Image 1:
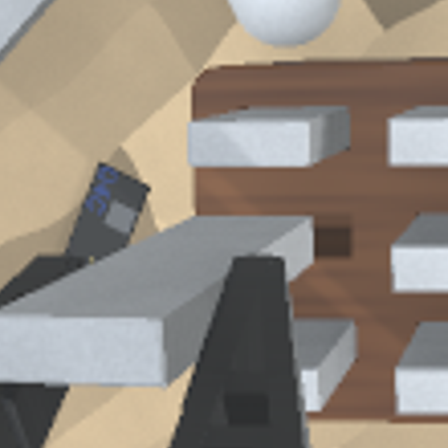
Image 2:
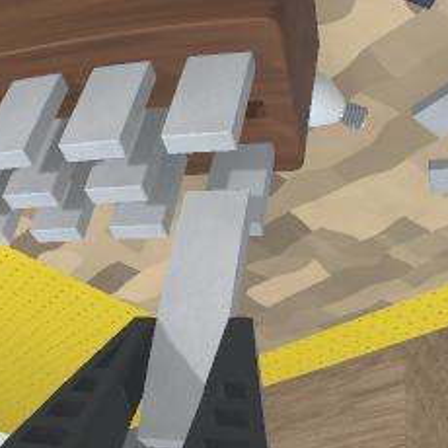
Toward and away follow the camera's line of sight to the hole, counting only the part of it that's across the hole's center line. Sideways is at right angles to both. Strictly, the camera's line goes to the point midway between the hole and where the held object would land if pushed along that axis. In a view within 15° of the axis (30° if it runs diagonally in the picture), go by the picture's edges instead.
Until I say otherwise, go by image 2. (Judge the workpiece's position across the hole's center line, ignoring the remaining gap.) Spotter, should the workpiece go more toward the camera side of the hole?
Yes

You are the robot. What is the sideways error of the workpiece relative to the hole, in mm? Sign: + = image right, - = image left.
+1.7 mm
